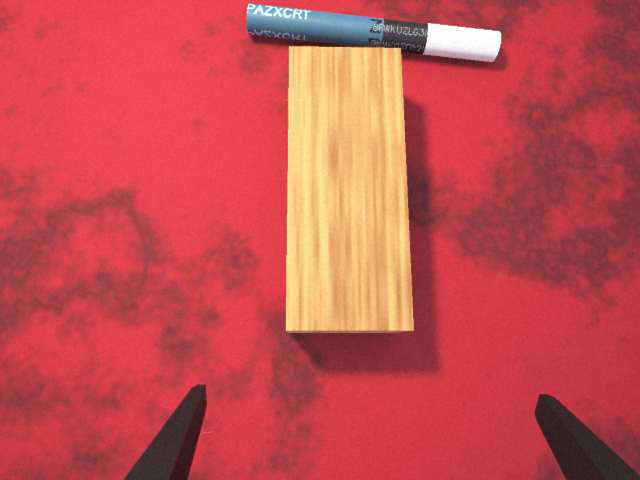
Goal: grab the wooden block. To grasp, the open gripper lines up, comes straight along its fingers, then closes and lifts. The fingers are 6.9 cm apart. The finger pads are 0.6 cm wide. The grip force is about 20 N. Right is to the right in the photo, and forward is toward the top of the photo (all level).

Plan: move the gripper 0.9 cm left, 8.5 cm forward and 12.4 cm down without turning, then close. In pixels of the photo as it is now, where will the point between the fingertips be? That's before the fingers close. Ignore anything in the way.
(315, 193)

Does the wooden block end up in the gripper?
No
